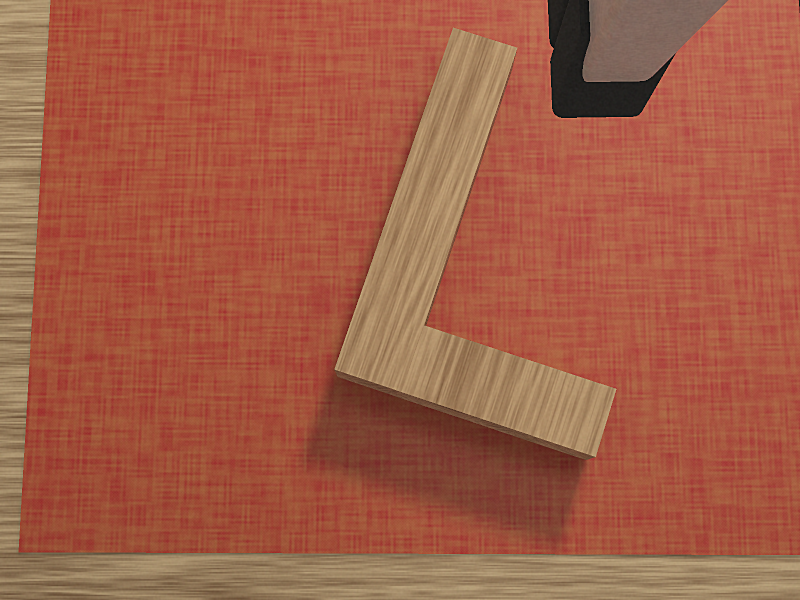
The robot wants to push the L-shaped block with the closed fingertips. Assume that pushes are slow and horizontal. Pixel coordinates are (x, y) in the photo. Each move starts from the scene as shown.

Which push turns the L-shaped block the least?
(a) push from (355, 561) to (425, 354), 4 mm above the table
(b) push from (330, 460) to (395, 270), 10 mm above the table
(a)

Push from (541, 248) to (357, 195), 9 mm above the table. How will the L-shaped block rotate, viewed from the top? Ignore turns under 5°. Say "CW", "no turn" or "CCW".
CCW

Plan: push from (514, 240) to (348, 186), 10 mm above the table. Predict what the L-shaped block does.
It slides, and turns counterclockwise by about 25° (seen from above).
